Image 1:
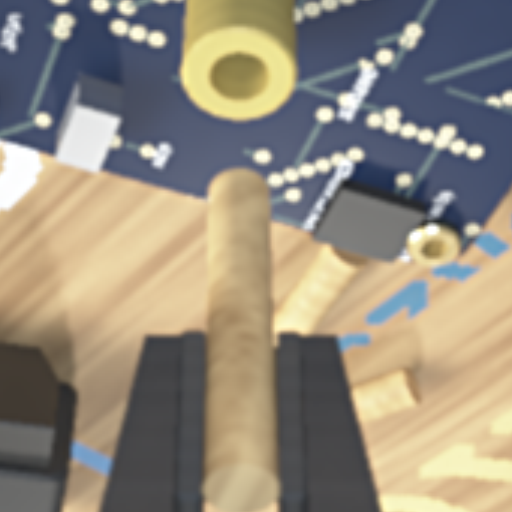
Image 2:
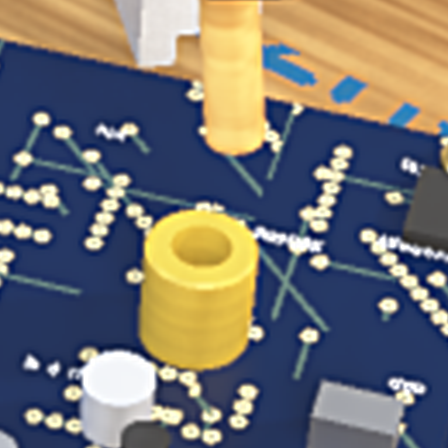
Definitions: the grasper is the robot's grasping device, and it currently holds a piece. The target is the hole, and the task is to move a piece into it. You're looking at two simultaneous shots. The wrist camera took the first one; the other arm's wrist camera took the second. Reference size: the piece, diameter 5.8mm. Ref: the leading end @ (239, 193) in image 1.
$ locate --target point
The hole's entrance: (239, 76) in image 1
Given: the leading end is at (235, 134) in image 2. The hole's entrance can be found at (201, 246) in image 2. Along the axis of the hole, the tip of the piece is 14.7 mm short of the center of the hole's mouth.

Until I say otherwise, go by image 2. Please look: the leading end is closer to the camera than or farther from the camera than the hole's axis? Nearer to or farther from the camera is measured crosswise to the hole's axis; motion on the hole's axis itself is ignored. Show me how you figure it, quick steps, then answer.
Image 2: leading end at (235, 134), hole at (201, 246)
Image 1: leading end at (239, 193), hole at (239, 76)
Let g be the gap along the axis, d the offset away from image 2's camera, and s the offset to the right in image 2
s ≈ 2.2 mm
In image 2 it looks 11.1 mm out along the axis: 0.73 g + 0.69 d = 11.1
In image 1 it looks 0.3 mm across the axis (right is positive): 0.99 d - 0.17 s = 0.3
Solving: g = 14.6 mm, d = 0.7 mm
Answer: Farther
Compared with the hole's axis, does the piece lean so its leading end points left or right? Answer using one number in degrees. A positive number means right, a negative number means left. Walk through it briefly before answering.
Leading end at (235, 134)
10 mm back along its center line: (231, 54)
If it were straight, that would be at (243, 55)
The difference has a component of 11.8 px left
At about 10.56 px/mm, that's 11.8 / 10.56 = 1.1 mm
Its tail end leans asin(1.1 / 10) = 6° that way, so its leading end points right
Answer: 6
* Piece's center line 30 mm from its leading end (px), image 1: (240, 415)
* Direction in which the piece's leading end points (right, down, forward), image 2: [0.03, 0.74, 0.67]
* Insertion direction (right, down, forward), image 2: [-0.08, 0.74, 0.67]
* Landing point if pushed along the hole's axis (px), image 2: (224, 244)
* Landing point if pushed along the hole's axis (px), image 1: (241, 95)
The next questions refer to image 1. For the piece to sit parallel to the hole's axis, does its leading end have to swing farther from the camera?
No
